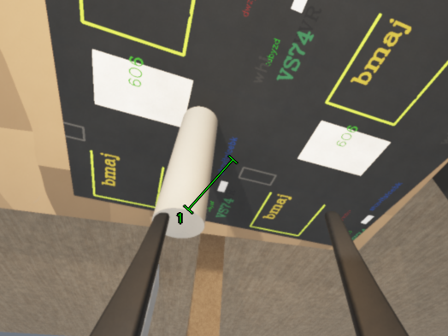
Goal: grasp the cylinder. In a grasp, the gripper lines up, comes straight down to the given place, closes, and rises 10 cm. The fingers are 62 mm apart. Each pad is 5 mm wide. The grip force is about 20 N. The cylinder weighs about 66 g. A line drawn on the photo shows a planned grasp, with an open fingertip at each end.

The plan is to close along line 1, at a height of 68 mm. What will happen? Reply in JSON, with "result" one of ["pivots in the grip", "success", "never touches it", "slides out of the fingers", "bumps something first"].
{"result": "slides out of the fingers"}
